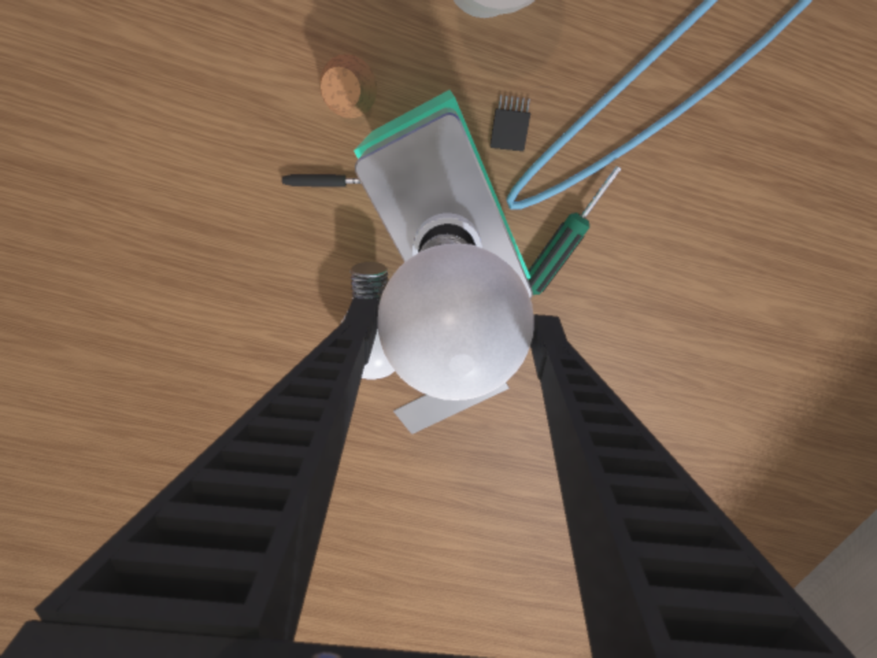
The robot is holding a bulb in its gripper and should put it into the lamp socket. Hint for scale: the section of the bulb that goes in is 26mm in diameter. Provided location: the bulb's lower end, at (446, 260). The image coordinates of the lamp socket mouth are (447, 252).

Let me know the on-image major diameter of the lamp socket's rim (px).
59 px
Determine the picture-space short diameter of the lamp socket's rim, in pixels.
55 px
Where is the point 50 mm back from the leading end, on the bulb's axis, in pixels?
(453, 311)
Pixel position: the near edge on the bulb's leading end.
(444, 235)
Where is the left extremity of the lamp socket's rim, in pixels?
(418, 254)
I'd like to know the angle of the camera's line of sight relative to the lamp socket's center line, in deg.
19.8 degrees
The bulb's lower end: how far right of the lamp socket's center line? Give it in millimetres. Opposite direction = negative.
-0.9
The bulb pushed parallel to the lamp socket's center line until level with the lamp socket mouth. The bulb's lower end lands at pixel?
(445, 253)
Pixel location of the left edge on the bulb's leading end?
(420, 262)
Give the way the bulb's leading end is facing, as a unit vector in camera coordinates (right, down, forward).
[-0.04, -0.49, 0.87]
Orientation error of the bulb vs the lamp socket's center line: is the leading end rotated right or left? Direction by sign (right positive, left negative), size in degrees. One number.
-1.8
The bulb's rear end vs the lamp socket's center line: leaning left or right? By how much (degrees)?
Right, 1.8 degrees
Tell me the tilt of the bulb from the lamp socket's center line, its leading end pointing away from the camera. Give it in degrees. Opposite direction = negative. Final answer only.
-1.0
